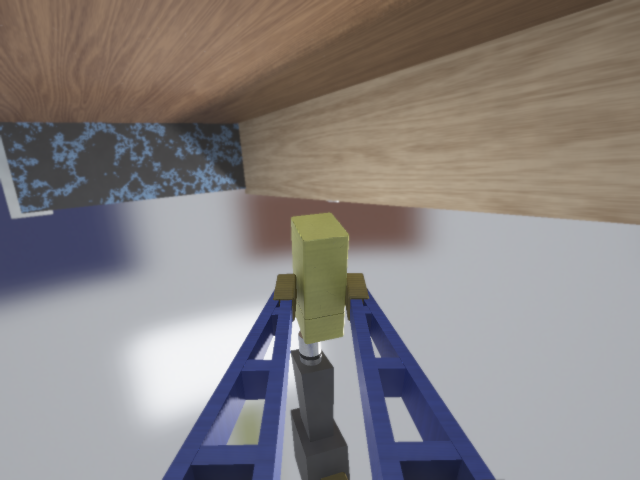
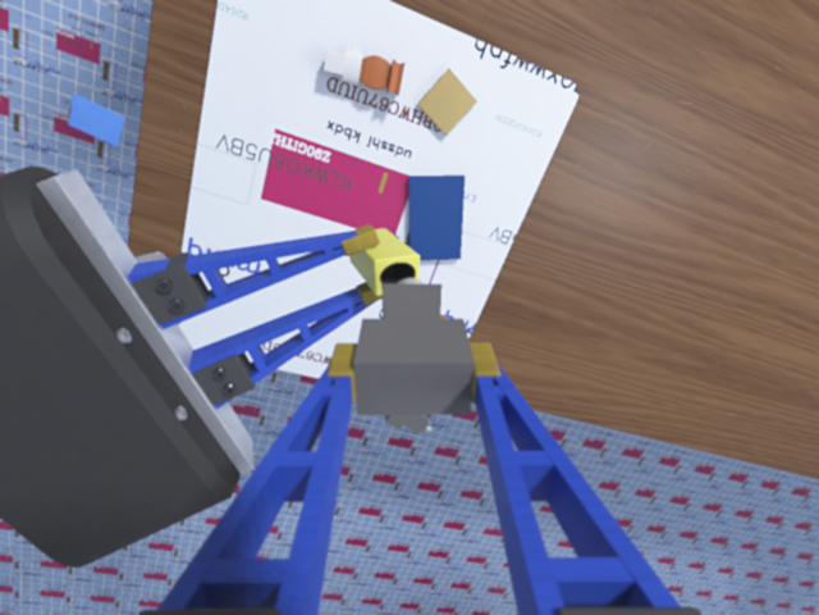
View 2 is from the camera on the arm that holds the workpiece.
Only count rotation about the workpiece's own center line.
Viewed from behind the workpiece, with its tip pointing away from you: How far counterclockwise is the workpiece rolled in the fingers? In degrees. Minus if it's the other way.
0

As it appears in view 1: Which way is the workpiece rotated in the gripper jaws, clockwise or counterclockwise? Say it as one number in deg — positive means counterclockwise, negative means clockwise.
0
